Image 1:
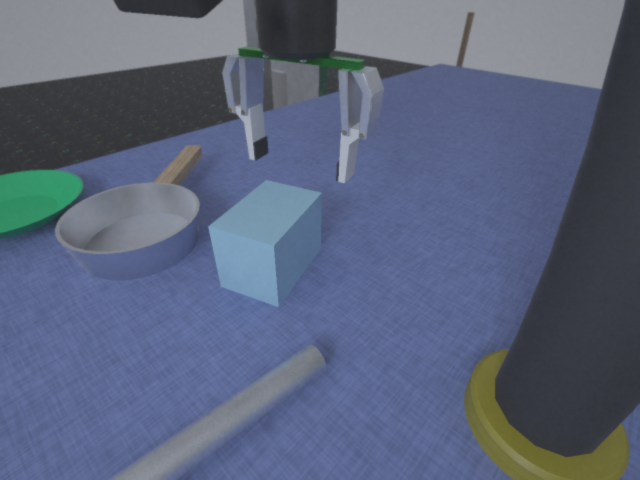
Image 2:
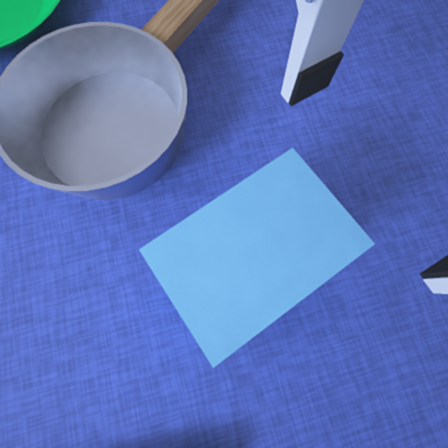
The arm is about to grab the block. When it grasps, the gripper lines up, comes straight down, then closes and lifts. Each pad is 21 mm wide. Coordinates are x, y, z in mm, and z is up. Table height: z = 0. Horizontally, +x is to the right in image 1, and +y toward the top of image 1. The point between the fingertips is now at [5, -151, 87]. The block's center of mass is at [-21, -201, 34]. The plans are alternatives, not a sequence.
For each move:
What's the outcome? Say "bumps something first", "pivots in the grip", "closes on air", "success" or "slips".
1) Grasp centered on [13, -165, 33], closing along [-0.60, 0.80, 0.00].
slips
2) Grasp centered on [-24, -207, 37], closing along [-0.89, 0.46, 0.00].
success
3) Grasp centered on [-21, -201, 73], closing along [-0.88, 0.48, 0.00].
closes on air
